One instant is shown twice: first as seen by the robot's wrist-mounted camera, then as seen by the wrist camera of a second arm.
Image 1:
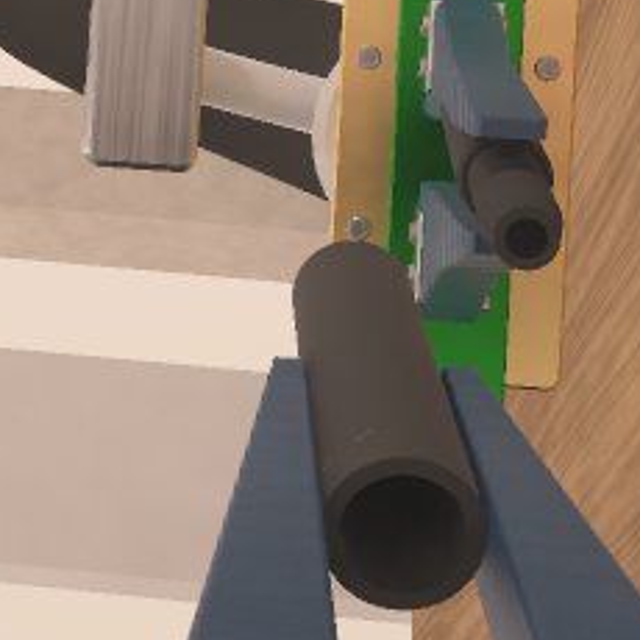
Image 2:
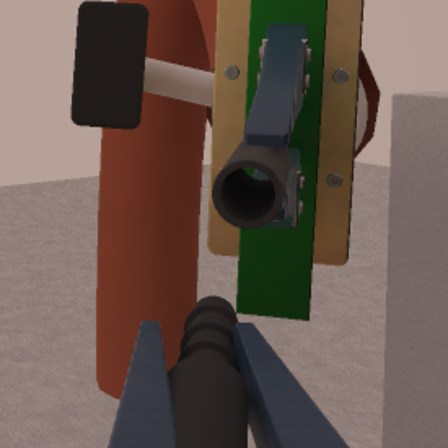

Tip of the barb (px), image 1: [526, 238]
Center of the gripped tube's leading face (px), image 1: [351, 295]
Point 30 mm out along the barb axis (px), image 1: [557, 321]
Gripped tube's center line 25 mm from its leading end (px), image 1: [372, 393]
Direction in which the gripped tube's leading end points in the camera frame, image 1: [0.06, -0.19, 0.98]
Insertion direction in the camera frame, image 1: [0.16, -0.12, 0.98]
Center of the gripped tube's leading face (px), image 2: [247, 194]
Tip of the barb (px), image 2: [214, 315]
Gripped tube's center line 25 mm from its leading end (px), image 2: [255, 175]
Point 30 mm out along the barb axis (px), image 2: [220, 260]
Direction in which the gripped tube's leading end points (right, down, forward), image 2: [-0.29, 0.10, -0.95]
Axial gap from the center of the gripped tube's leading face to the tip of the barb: 11.8 mm
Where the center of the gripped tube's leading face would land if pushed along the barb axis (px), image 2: [246, 212]
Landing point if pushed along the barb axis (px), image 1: [352, 265]
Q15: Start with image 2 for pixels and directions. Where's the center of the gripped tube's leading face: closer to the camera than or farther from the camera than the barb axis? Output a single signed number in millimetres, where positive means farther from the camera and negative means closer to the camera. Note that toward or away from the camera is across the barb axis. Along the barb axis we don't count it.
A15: -20.0
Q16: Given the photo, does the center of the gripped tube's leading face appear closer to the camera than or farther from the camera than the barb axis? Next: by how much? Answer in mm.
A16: 20.0 mm closer
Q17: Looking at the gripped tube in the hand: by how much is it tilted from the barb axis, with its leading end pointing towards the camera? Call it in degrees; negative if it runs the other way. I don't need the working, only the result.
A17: 5.4
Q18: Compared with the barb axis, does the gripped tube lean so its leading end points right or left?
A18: Left
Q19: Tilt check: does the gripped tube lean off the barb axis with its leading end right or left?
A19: Left
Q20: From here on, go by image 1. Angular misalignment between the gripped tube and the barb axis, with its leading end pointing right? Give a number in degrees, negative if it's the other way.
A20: -4.6
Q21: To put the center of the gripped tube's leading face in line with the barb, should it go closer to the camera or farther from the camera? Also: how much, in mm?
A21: 0.7 mm closer
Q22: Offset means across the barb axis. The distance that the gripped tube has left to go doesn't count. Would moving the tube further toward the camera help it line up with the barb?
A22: Yes
